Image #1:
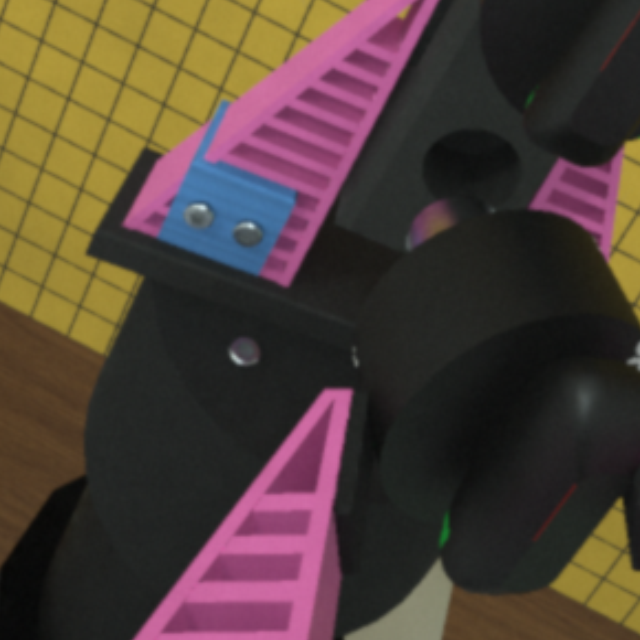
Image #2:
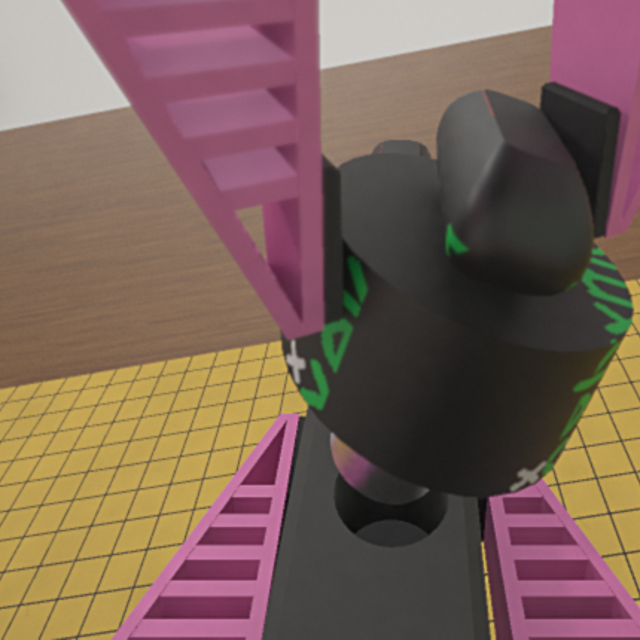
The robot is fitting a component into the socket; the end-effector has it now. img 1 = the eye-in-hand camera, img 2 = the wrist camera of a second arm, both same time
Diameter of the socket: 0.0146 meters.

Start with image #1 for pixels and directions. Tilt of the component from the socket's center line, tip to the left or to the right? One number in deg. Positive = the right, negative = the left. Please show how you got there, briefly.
Tip at [451, 229]
30 mm back along its center line: [523, 421]
If it were straight, that would be at [440, 411]
The difference has a component of 83.8 px to the right
At about 9.15 px/mm, that's 83.8 / 9.15 = 9.2 mm
Its rear end leans asin(9.2 / 30) = 18° that way, so its tip points to the left
Final answer: -18
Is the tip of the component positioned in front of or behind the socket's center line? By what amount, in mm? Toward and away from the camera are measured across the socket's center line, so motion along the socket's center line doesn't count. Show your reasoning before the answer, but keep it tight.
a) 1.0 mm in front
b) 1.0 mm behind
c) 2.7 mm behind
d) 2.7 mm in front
Image #1: tip at [451, 229], socket at [471, 171]
Image #2: tip at [381, 455], socket at [391, 490]
Let g be the gap along the axis, d the offset away from image #1's camera, and s the offset to the right in image #1
s ≈ -2.5 mm
In image #1 it looks 7.8 mm out along the axis: 0.58 g + 0.81 d + 0.01 s = 7.8
In image #2 it looks 3.4 mm out along the axis: 0.63 g - 0.71 d + 0.32 s = 3.4
Solving: g = 9.7 mm, d = 2.7 mm
Final answer: c
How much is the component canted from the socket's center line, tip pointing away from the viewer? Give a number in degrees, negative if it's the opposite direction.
-6
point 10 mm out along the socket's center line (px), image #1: [470, 215]
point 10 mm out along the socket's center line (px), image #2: [392, 429]
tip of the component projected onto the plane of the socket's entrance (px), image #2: [382, 516]
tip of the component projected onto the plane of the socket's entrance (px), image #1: [454, 186]
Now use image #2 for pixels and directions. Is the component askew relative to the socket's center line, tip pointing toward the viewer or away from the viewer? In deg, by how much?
toward, 2°
